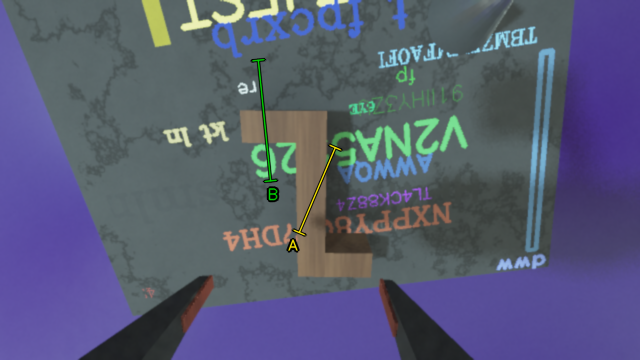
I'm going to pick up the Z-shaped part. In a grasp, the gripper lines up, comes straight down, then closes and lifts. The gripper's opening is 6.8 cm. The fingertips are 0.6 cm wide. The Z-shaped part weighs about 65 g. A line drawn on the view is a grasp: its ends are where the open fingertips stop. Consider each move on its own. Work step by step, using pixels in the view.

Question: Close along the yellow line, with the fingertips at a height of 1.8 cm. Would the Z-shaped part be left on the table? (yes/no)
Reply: Open fingertips: [299, 232] and [335, 147]
Way in: a finger hits the Z-shaped part at [300, 243].
Answer: yes

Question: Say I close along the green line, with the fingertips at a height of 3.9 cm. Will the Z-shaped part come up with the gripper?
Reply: Open fingertips: [258, 60] and [270, 180]
Way in: clear.
Between the pads: nothing. They close 0.8 cm short of it.
Answer: No.
